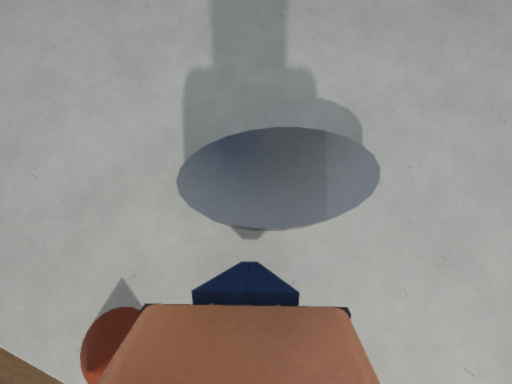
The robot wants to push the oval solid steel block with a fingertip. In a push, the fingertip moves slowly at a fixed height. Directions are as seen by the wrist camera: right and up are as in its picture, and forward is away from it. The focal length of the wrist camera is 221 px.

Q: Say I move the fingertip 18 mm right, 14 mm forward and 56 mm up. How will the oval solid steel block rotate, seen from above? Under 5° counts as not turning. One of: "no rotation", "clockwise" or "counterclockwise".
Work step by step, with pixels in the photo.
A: The push goes from [249, 265] to [272, 191].
In the photo, it goes mostly up.
The center of mass is at [276, 180].
The push's line passes through the center of mass.
Pushing up, through the center of mass, slides it with almost no turn.
Answer: no rotation

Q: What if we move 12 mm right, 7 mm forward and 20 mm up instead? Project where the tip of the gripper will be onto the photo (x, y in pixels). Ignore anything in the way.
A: [265, 237]

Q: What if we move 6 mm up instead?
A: [249, 257]
